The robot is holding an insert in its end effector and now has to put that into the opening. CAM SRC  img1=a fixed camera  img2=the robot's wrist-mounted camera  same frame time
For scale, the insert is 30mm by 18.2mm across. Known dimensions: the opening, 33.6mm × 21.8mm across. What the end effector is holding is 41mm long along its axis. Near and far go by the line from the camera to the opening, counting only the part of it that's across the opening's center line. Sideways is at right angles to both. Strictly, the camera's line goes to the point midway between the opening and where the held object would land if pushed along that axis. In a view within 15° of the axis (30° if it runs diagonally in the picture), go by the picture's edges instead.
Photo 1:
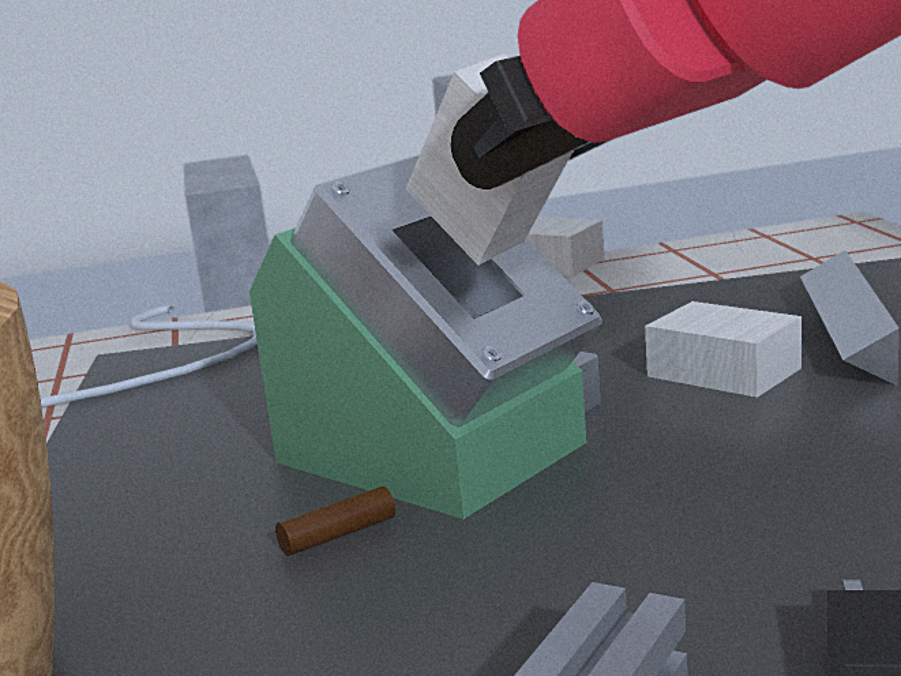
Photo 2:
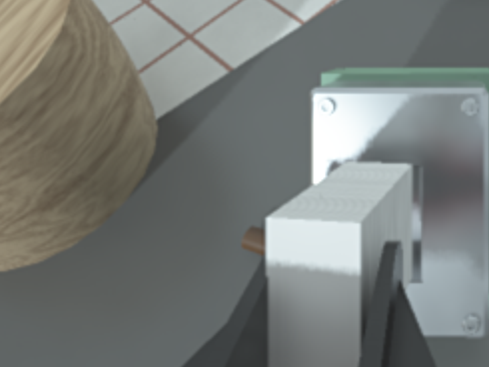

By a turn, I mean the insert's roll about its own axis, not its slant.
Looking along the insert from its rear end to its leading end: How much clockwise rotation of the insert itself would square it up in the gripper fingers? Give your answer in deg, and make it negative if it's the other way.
0.0
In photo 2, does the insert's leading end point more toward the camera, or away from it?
Away
